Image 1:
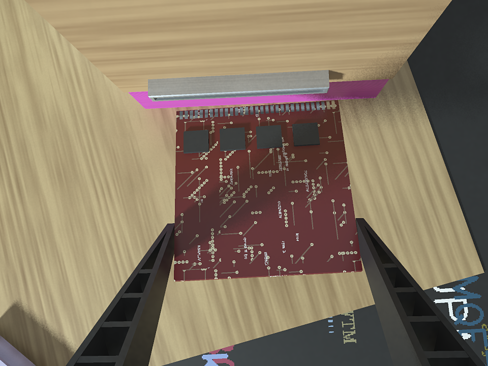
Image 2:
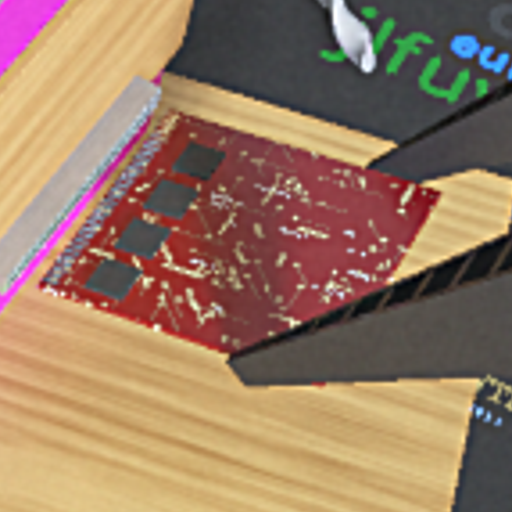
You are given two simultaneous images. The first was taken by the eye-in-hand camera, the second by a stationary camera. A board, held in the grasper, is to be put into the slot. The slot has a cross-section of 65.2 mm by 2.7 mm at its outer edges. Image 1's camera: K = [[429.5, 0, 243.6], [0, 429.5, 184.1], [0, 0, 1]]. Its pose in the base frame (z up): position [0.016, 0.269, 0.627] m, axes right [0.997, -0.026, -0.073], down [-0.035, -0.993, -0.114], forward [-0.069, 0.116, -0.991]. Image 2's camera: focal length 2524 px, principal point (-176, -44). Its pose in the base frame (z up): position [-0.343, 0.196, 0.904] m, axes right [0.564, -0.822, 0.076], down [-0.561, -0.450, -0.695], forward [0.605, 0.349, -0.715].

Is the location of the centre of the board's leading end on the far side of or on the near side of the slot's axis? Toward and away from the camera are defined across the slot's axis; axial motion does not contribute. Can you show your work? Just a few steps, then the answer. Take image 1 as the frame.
Image 1: leading end at (256, 106), slot at (238, 95)
Image 2: leading end at (106, 195), slot at (85, 188)
Let g be the gap along the axis, d the offset away from image 1's camera, and s the offset to the right in image 1
s ≈ 7.2 mm
In image 1 it looks 4.5 mm out along the axis: 0.95 g + 0.32 d - 0.01 s = 4.5
In image 2 it looks -0.9 mm across the axis (down is positive): 0.66 d - 0.75 s = -0.9
Solving: g = 2.5 mm, d = 6.8 mm
So: Far side

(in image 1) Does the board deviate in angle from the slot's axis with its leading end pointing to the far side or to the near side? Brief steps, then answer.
If it were straight, the board would be seen about 73° from end-on
It's seen about 59° from end-on
Its tail end leans 73 - 59 = 14° to the near side, so its leading end points to the far side
So: Far side

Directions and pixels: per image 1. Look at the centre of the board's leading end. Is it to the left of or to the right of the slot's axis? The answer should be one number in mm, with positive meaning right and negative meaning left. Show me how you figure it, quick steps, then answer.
Leading end at (256, 106), slot at (238, 95)
Gap along the axis ≈ 2.6 mm
Pushed straight in, it lands at (256, 100)
Its miss has a component of 18.3 px right
Scale that way ≈ 2.56 px/mm
Offset = 18.3 / 2.56 = 7.1 mm
So: +7.1

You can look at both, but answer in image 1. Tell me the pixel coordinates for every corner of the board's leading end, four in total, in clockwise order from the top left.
(179, 110), (335, 99), (334, 102), (179, 112)

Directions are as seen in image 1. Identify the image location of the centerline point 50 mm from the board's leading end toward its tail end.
(264, 228)

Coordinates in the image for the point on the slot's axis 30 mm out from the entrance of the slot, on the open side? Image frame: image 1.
(240, 172)

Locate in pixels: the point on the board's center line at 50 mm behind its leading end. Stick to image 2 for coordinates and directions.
(311, 262)

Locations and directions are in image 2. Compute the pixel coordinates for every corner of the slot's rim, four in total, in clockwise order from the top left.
(157, 98), (155, 105), (9, 286), (11, 278)

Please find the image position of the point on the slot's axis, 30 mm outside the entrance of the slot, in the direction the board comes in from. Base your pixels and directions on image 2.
(203, 255)

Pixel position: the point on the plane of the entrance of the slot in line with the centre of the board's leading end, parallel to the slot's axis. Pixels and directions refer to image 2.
(96, 190)
